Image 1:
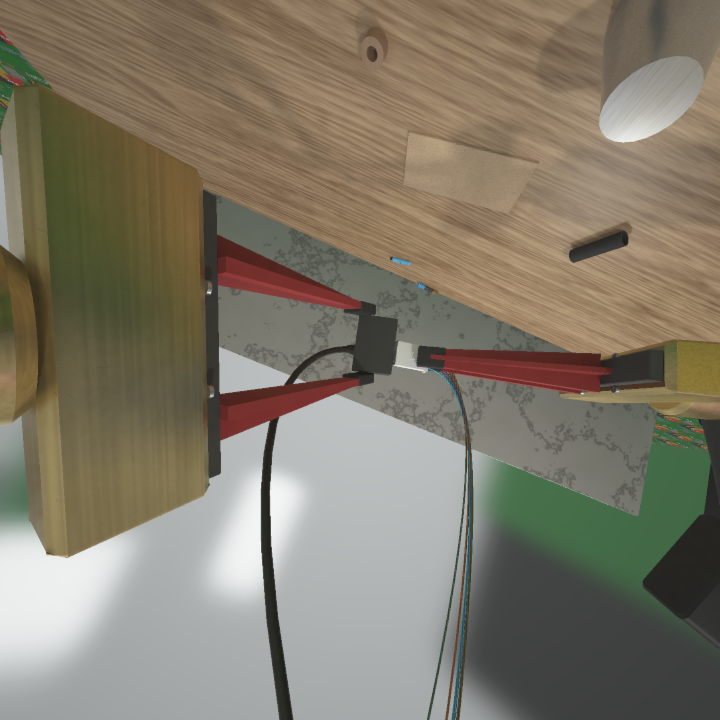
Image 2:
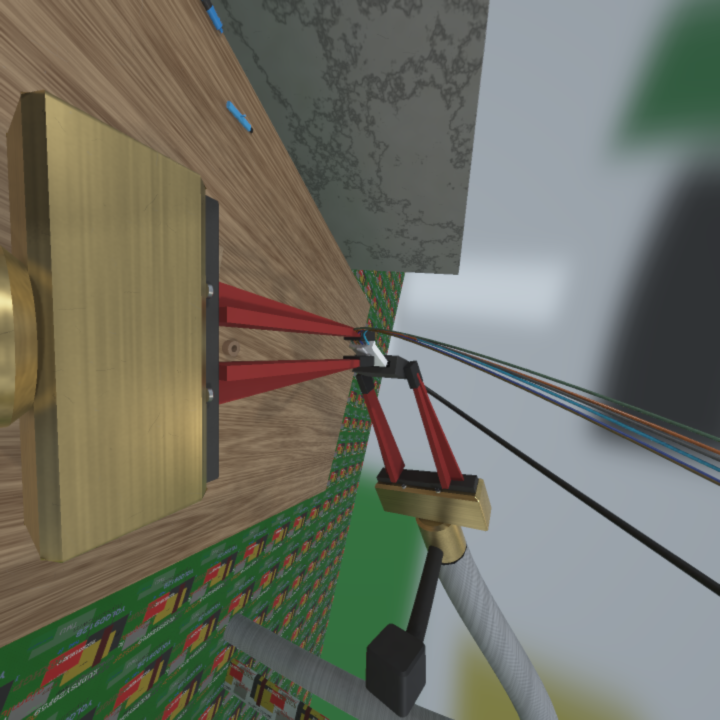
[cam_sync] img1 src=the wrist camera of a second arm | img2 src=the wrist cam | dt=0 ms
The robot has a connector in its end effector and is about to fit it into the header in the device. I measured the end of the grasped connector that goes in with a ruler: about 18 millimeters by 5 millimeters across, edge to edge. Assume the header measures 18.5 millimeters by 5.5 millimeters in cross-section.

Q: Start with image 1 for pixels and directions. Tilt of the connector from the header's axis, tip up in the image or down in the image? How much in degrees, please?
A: 3° up

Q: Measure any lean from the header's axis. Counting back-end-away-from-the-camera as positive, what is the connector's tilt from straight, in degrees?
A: 19 degrees

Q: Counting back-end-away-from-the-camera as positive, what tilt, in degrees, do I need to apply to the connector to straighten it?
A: -19 degrees
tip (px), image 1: (395, 352)
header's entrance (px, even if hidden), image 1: (392, 355)
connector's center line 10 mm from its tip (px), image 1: (407, 355)
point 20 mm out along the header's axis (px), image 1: (419, 358)
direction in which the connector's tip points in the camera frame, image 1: [-0.93, -0.17, -0.33]
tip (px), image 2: (376, 363)
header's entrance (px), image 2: (379, 363)
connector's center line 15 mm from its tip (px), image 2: (368, 353)
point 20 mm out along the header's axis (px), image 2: (366, 358)
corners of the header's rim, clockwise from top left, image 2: (369, 359), (390, 360), (389, 367), (368, 366)
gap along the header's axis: 1.5 mm
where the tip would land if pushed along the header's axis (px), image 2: (377, 363)
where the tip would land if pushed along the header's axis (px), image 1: (392, 352)
